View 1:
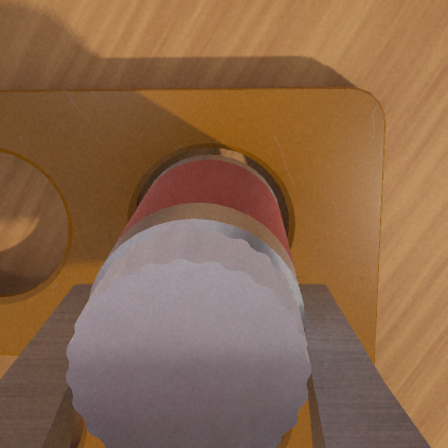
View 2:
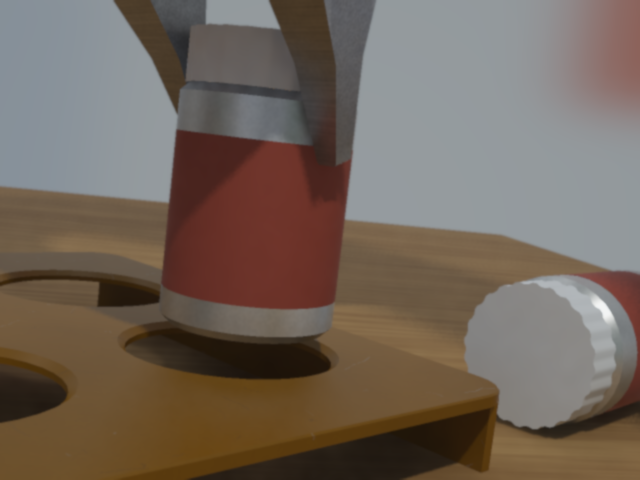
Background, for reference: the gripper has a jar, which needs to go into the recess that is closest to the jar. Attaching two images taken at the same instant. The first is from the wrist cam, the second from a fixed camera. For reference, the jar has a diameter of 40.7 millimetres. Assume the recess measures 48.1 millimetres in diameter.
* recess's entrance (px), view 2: (229, 346)
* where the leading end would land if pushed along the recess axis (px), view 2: (242, 345)
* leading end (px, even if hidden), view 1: (211, 220)

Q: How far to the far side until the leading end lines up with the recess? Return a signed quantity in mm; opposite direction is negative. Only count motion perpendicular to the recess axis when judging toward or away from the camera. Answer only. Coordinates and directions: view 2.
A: -2.2

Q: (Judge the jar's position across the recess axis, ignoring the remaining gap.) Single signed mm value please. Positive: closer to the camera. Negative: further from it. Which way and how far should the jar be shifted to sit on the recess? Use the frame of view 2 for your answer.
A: 2.2

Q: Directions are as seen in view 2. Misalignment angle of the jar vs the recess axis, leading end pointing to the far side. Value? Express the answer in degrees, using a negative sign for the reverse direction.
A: 0
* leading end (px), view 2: (245, 323)
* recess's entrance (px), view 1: (211, 225)

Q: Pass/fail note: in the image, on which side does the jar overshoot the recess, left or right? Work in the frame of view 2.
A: Right
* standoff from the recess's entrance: 5.3 mm
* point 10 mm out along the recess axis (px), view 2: (234, 304)
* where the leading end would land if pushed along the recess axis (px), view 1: (211, 214)
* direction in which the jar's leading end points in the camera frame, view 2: [-0.12, 0.99, 0.12]
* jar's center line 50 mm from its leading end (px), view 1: (196, 316)
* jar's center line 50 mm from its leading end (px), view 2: (268, 110)
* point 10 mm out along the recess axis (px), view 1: (209, 238)
